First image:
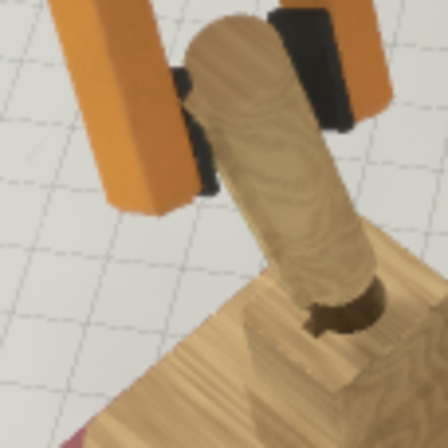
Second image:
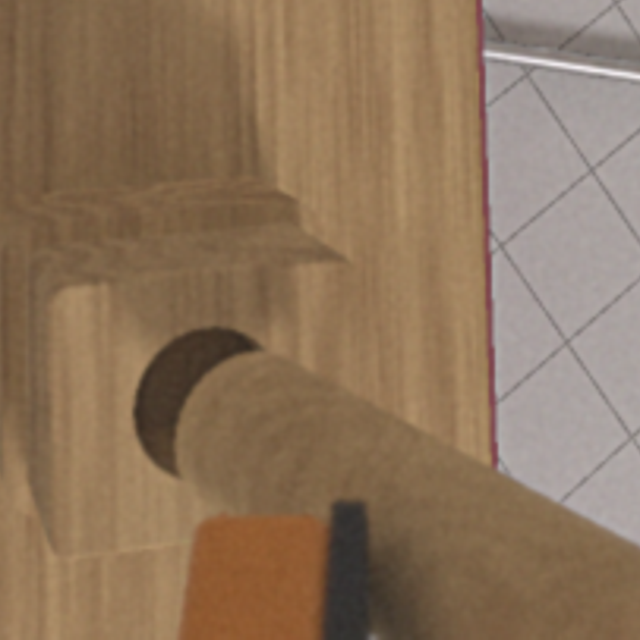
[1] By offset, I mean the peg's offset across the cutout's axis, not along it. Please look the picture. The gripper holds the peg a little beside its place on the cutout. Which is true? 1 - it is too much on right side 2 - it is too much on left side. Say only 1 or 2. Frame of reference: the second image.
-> 1
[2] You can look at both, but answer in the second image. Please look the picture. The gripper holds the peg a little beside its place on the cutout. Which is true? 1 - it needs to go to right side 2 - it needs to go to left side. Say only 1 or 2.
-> 2
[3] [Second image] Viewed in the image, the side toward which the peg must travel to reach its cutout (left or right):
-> Left
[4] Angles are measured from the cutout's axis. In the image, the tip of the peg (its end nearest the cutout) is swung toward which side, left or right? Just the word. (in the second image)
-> left
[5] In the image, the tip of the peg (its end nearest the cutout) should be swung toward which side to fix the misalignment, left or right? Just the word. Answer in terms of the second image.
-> right
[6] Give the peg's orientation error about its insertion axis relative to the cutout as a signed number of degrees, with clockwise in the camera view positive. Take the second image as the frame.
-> 2°
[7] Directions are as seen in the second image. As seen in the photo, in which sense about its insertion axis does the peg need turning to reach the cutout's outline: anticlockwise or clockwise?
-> anticlockwise
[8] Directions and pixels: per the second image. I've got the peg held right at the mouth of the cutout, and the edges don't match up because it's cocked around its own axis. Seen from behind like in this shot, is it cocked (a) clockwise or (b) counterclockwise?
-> a
